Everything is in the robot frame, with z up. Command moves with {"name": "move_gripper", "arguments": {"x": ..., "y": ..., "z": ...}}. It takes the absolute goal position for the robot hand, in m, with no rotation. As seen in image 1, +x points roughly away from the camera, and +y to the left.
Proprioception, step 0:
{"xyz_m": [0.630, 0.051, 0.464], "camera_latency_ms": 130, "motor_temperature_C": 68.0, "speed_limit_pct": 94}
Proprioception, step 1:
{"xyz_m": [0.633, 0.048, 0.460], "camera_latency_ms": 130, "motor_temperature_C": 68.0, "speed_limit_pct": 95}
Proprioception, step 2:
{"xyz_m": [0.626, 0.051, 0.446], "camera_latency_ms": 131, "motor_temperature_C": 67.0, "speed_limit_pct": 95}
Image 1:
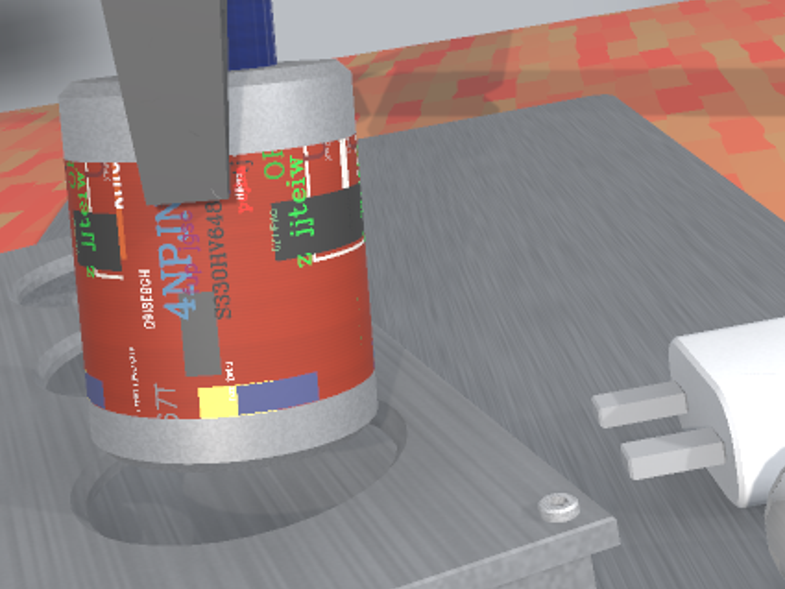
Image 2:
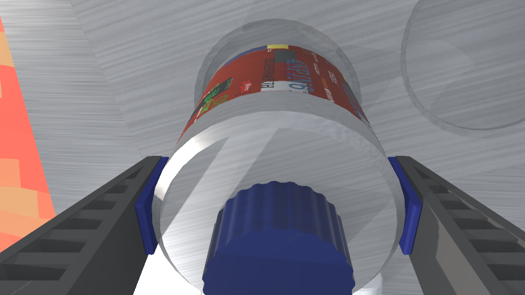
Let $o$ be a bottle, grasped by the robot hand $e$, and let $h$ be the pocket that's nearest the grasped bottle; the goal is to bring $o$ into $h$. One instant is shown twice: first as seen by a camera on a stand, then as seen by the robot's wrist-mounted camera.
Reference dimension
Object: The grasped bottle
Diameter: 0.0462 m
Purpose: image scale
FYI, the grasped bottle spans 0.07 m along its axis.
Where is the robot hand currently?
[0.626, 0.051, 0.446]
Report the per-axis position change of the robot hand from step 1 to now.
[-0.007, 0.003, -0.014]
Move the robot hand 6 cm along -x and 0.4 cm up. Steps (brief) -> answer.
Now at [0.626, 0.051, 0.446]
Move by [-0.060, 0.000, 0.004]
x: 0.626 - 0.060 = 0.566
y: 0.051 + 0.000 = 0.051
z: 0.446 + 0.004 = 0.450
Final answer: {"name": "move_gripper", "arguments": {"x": 0.566, "y": 0.051, "z": 0.450}}
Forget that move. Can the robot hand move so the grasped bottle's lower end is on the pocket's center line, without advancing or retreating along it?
{"name": "move_gripper", "arguments": {"x": 0.625, "y": 0.052, "z": 0.446}}
